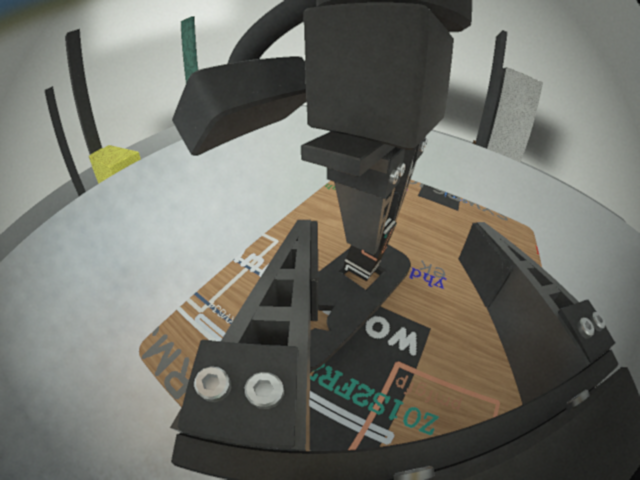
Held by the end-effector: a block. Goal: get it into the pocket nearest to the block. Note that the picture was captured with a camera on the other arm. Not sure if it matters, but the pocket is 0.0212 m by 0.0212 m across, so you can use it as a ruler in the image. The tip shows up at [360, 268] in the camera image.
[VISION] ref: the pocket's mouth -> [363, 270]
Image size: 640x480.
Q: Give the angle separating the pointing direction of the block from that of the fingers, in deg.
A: 13.1
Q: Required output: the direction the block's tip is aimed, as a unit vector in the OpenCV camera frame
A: [-0.18, 0.80, 0.58]
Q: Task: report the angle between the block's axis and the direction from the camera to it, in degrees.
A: 50.8
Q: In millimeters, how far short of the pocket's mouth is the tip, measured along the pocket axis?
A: 8.4 mm
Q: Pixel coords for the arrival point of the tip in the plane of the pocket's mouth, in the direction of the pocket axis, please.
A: [358, 276]
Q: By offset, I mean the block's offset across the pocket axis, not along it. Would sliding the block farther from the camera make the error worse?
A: No
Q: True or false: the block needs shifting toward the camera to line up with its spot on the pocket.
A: False
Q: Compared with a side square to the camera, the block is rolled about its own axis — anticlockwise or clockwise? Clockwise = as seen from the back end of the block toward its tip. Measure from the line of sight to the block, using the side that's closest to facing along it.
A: clockwise
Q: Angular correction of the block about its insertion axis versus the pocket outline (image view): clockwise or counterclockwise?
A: clockwise
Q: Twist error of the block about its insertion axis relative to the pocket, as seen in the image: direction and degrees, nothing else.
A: counterclockwise 8.9°
